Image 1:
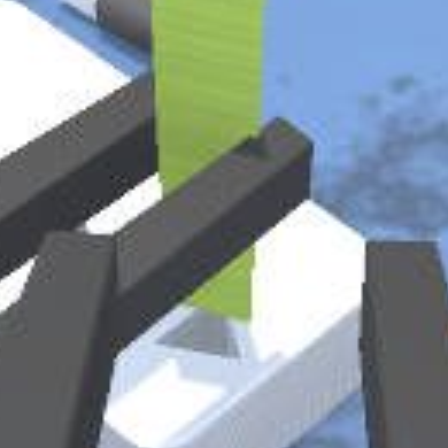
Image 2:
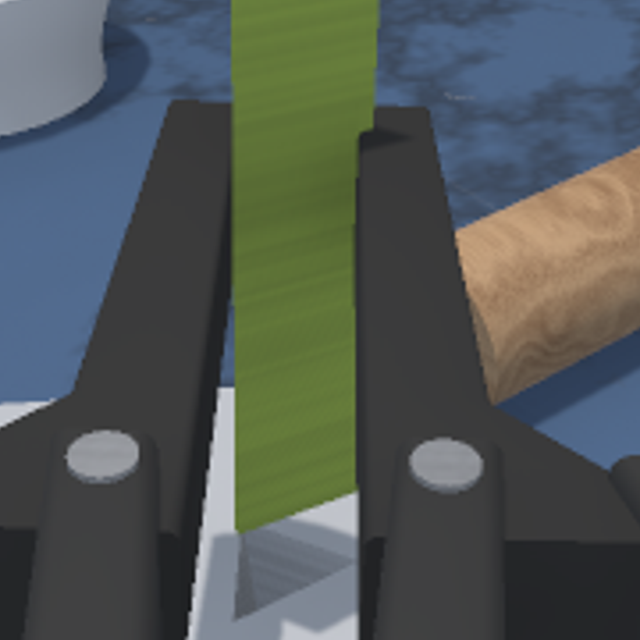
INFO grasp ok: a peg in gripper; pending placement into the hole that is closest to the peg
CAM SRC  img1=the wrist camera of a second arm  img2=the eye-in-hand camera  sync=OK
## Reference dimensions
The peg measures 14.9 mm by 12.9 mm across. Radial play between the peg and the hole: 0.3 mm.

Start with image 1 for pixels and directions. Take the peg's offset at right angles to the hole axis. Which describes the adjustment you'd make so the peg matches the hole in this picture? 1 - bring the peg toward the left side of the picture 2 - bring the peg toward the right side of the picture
1
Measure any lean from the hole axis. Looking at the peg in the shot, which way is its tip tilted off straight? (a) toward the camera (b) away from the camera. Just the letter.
b
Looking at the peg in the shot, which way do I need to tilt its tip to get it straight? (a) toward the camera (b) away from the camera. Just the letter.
a
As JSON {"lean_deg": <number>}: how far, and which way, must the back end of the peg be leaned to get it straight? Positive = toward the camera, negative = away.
{"lean_deg": -6}
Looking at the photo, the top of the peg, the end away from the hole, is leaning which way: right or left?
right
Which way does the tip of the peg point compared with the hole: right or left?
Left
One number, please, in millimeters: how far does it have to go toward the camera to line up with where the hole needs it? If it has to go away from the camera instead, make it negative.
+1 mm
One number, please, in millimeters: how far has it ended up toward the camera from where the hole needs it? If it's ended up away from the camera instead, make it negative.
-1 mm
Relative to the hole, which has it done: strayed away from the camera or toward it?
away
